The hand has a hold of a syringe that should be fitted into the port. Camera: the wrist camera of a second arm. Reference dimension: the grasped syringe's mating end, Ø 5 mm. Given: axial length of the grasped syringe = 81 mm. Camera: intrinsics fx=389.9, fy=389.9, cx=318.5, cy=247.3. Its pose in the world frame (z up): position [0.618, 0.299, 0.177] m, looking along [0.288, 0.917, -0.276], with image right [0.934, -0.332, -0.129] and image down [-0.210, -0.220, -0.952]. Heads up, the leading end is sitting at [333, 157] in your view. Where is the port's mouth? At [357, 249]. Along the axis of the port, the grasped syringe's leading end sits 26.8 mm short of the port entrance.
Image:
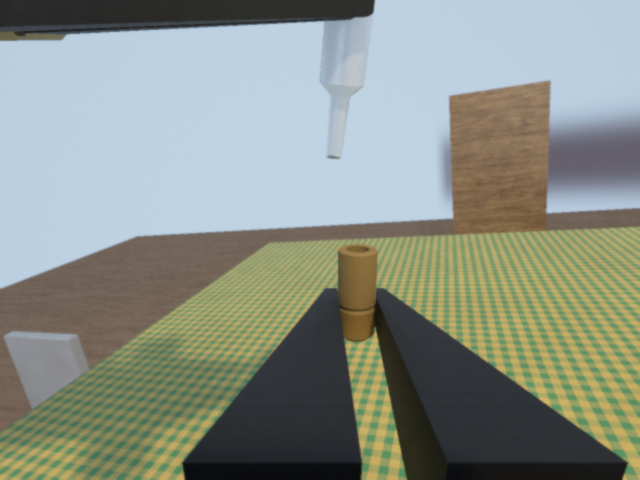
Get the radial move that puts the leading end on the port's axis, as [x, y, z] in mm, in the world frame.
[7.3, -1.7, -0.9]
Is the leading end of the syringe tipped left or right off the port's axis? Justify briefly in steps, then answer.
Leading end at [333, 157]
30 mm back along its center line: [347, 34]
If it were straight, that would be at [334, 36]
The difference has a component of 13.1 px right
At about 4.03 px/mm, that's 13.1 / 4.03 = 3.3 mm
Its tail end leans asin(3.3 / 30) = 6° that way, so its leading end points left
Answer: Left
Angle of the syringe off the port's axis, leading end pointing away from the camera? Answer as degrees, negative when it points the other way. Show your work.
If it were straight, the syringe would be seen about 87° from end-on
It's seen about 77° from end-on
Its tail end leans 87 - 77 = 10° toward the camera, so its leading end points away from the camera
Answer: 10
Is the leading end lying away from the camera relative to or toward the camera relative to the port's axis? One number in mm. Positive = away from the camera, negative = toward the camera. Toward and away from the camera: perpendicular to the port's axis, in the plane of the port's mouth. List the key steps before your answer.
Leading end at [333, 157], port at [357, 249]
Gap along the axis ≈ 26.8 mm
Pushed straight in, it lands at [332, 250]
Its miss has a component of 1.4 px toward the camera
Scale that way ≈ 0.96 px/mm
Offset = 1.4 / 0.96 = 1.5 mm
Answer: -1.5
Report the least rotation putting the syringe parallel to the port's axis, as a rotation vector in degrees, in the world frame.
[-11, -2, 1]
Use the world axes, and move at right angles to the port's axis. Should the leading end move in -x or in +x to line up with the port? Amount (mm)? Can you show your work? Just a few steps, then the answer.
Move right ≈ 7.4 mm, along [0.91, -0.40, -0.13]
Move away from the camera ≈ 1.4 mm, along [0.40, 0.92, 0.00]
x: 7.4 × 0.91 + 1.4 × 0.4 = 7.3 mm
Answer: 7.3 mm +x
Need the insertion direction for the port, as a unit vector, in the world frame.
[-0.12, 0.05, -0.99]
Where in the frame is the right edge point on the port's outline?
[369, 249]
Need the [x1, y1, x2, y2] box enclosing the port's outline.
[346, 245, 369, 252]
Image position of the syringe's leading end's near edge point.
[333, 159]
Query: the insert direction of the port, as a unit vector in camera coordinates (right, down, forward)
[0.00, 0.96, 0.28]
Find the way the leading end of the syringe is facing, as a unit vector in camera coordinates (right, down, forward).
[-0.09, 0.89, 0.44]
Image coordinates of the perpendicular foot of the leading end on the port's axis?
[360, 157]
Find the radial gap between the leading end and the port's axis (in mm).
7.5
